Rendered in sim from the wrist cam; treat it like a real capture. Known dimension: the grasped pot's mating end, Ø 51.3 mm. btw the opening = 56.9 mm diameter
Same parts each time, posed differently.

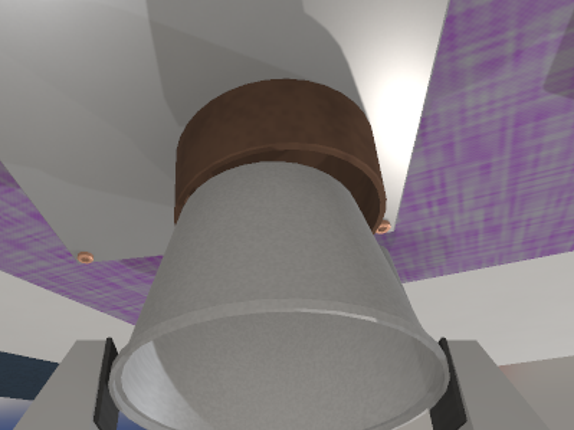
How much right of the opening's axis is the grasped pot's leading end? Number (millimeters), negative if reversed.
-3
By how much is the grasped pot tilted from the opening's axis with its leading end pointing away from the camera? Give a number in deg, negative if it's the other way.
6.3
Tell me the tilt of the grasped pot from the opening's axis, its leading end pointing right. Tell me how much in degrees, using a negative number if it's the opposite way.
1.1
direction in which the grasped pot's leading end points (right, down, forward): [0.00, -0.84, 0.54]
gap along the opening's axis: 3 mm

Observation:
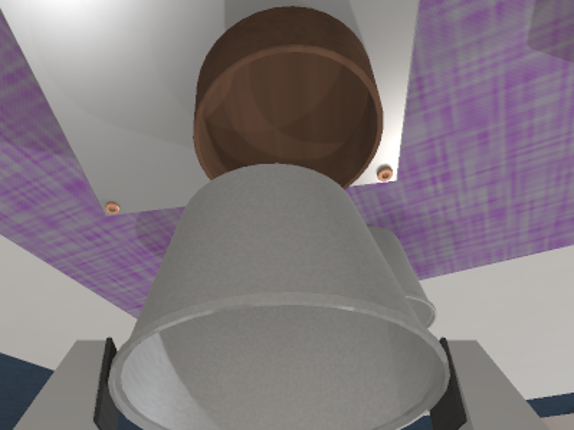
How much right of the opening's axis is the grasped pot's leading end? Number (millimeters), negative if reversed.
-8
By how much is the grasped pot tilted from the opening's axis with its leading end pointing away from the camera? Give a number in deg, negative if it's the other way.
0.0
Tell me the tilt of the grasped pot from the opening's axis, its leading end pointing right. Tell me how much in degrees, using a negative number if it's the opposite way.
0.0
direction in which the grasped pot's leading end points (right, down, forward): [0.00, -0.82, 0.57]
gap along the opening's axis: 37 mm
